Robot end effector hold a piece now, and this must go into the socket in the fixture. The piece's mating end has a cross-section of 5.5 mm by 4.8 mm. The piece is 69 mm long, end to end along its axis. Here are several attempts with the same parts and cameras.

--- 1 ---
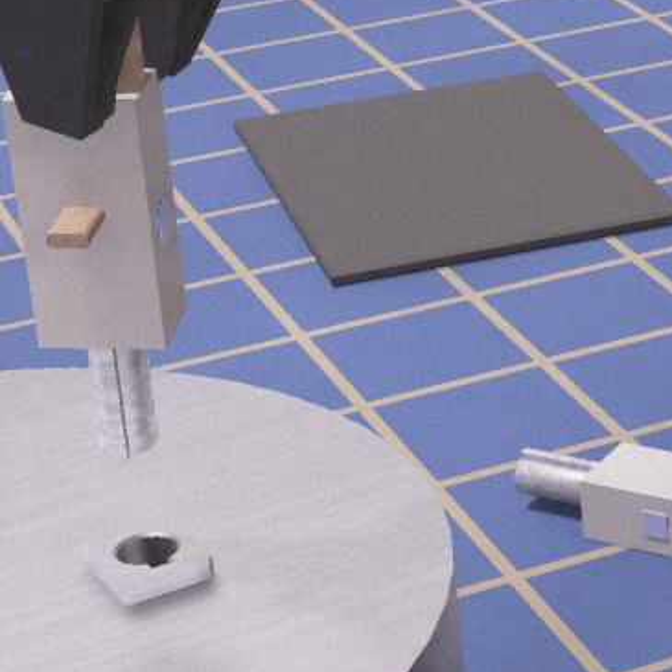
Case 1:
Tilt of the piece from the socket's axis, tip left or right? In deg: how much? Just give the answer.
1 degree left

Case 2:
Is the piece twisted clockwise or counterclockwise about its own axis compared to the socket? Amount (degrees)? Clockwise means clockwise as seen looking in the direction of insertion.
36 degrees clockwise

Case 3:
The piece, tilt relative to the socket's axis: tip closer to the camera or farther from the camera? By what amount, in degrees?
2 degrees farther

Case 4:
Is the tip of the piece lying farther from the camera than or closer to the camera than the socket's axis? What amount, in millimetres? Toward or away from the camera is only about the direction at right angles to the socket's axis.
0.0 mm

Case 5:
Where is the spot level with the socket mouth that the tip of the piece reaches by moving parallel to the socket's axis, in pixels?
x=146, y=548

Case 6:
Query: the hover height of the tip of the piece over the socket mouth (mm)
10.1

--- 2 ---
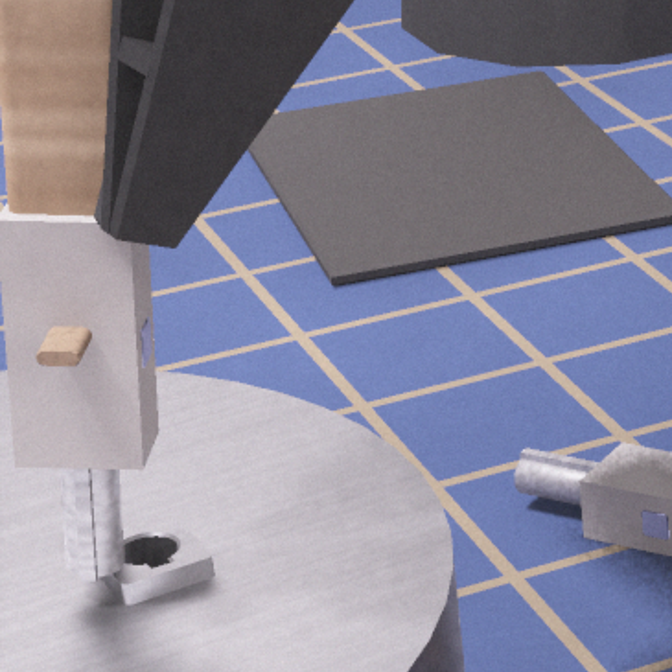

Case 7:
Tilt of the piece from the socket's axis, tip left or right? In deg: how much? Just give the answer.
5 degrees left

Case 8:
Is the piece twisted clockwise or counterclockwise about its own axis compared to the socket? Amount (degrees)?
32 degrees clockwise

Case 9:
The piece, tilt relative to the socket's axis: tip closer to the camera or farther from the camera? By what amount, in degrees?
1 degree closer

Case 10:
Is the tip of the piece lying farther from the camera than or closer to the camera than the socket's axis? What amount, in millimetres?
2.0 mm closer

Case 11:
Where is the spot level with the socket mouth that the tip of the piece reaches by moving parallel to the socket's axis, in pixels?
x=96, y=568

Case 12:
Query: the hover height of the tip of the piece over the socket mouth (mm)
0.4

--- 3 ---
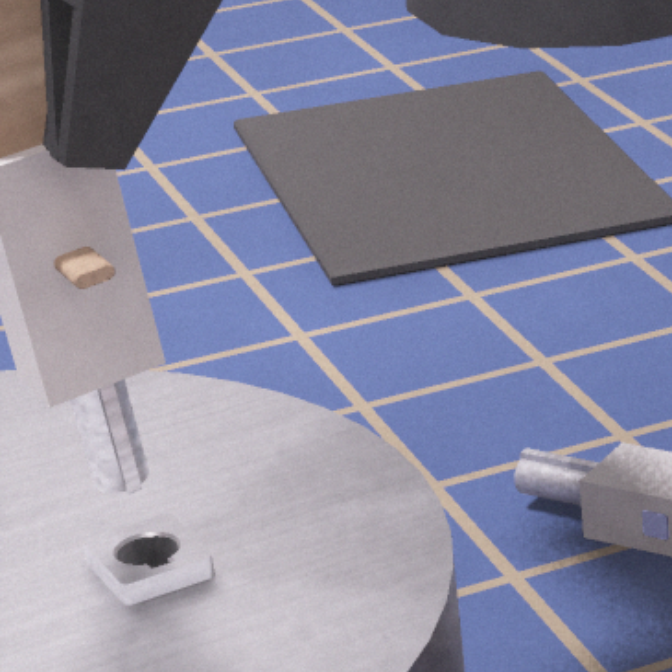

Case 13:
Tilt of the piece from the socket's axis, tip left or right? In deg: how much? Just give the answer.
5 degrees right

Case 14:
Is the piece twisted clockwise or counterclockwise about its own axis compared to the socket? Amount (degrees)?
0 degrees

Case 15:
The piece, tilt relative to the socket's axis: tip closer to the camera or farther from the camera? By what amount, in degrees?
2 degrees farther

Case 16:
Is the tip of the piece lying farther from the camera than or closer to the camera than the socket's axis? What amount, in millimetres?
4.5 mm farther

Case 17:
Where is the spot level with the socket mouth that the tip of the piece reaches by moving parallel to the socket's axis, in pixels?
x=129, y=526

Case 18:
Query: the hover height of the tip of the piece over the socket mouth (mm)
4.6
